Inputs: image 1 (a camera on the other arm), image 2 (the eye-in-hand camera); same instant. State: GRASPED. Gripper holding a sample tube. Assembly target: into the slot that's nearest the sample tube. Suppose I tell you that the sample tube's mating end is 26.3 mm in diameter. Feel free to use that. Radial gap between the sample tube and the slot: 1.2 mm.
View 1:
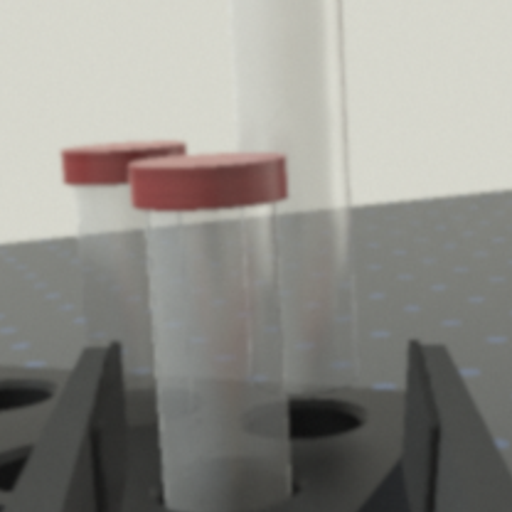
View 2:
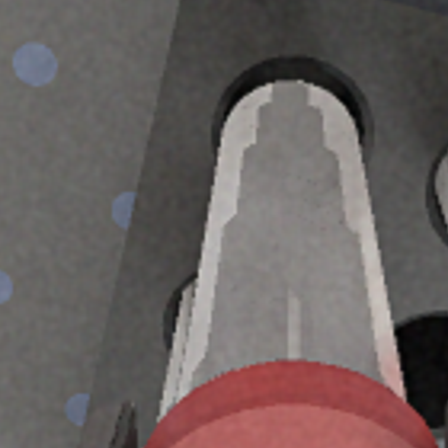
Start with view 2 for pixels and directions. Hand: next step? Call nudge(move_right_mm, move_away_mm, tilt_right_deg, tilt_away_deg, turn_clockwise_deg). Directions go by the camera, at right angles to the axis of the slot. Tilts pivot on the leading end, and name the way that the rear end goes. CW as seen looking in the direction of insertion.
nudge(0.7, 0.7, 0, 0, 0)
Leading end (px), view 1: (304, 381)
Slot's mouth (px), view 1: (303, 417)
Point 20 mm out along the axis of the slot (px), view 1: (299, 338)
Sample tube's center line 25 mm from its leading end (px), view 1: (299, 281)
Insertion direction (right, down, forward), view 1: [0.05, 0.99, 0.15]
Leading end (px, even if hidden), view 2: (289, 147)
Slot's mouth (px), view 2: (293, 136)
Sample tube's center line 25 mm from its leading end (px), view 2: (290, 192)
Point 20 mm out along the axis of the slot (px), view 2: (293, 169)
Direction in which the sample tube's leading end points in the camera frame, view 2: [-0.01, -0.42, 0.91]
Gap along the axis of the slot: 9.0 mm
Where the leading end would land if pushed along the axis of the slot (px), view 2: (289, 133)
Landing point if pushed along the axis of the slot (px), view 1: (306, 416)
